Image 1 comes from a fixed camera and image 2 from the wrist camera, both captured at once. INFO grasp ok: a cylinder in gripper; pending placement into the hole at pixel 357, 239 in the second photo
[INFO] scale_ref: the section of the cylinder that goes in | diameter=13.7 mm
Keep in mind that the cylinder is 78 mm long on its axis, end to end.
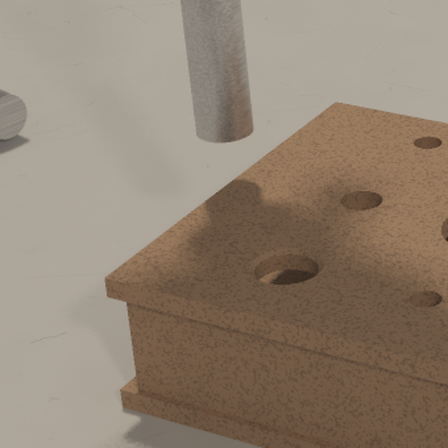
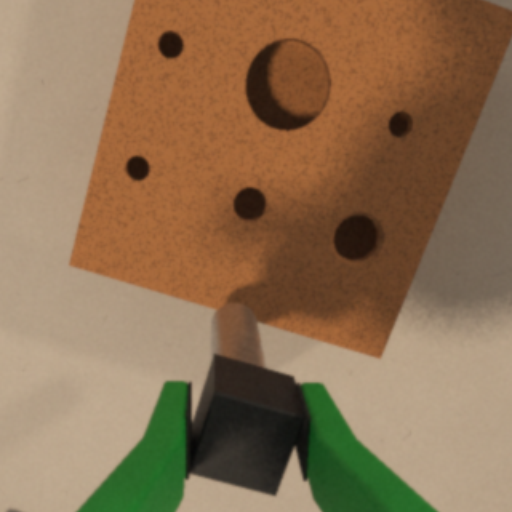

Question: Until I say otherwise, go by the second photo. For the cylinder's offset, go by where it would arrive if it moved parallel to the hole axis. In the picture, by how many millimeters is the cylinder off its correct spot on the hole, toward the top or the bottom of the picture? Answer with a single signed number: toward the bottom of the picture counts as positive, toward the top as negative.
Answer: +23.0 mm
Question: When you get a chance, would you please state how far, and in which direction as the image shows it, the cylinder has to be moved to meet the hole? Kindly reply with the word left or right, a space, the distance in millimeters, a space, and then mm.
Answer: right 38.1 mm
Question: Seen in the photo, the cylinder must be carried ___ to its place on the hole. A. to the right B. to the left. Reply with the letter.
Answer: A
